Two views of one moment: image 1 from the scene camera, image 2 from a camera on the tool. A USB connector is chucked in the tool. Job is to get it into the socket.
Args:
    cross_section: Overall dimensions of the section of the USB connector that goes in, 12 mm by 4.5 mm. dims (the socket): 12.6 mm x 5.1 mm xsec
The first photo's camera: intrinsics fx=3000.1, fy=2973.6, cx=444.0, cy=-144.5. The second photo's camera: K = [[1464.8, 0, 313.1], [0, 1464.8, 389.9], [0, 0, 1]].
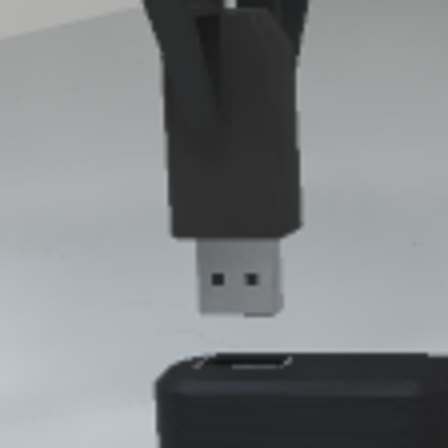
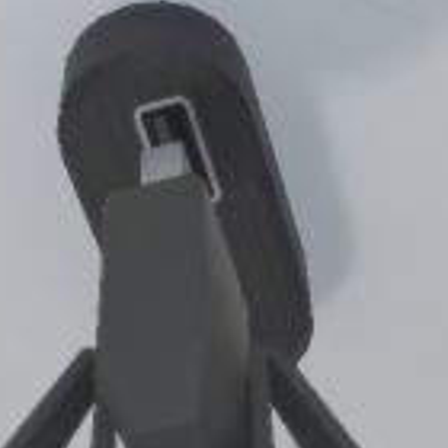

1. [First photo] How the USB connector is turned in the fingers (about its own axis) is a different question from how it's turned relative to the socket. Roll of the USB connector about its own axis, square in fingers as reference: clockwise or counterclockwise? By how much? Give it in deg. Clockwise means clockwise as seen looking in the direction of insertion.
Counterclockwise, 17°
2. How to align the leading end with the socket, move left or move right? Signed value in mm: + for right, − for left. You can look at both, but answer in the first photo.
-0.1
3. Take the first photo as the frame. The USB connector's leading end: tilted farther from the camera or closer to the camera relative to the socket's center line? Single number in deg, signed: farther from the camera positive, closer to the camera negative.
0
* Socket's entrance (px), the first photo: (243, 363)
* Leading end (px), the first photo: (241, 313)
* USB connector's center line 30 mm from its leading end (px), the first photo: (230, 115)
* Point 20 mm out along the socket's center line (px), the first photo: (236, 231)
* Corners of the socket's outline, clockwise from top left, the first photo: (197, 366), (209, 359), (289, 359), (278, 367)
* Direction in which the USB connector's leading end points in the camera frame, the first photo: [0.05, 1.00, 0.05]
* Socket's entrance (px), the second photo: (178, 155)
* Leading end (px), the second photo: (177, 192)
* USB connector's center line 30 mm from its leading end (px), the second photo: (178, 363)
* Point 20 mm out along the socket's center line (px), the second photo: (178, 255)
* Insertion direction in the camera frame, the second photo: [-0.07, -0.63, 0.78]
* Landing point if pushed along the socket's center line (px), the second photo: (177, 156)
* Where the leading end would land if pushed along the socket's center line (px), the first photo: (244, 363)
